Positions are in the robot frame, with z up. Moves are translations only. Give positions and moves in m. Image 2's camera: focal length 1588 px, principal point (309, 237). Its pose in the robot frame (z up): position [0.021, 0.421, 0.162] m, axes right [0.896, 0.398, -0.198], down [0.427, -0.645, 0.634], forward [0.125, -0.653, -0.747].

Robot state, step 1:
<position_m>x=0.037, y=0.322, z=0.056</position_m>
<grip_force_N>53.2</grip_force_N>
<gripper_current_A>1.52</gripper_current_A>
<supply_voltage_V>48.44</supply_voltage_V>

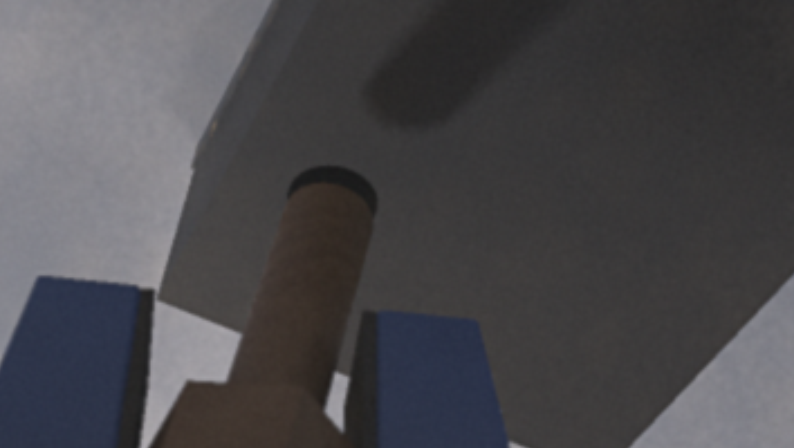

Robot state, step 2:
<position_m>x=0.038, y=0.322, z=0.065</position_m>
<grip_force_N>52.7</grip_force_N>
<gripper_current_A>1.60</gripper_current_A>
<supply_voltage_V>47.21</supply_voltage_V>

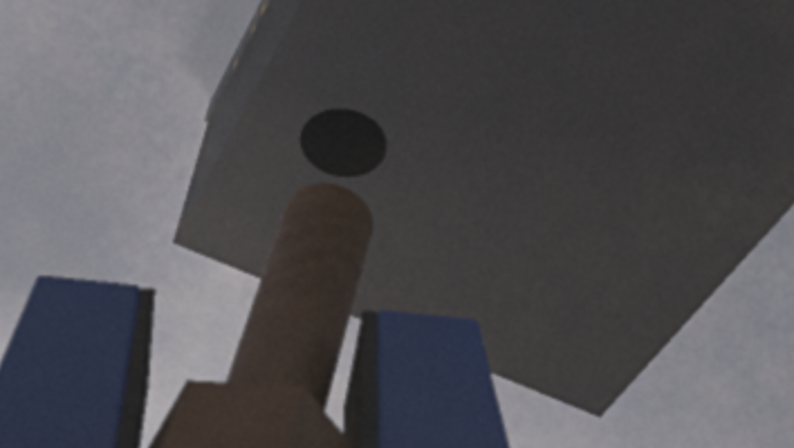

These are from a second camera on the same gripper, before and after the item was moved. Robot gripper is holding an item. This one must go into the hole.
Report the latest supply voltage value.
47.21 V
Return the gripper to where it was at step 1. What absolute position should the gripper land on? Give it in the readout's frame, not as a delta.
x=0.037, y=0.322, z=0.056
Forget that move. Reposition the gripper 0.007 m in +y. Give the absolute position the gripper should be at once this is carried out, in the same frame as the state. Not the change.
x=0.038, y=0.329, z=0.065
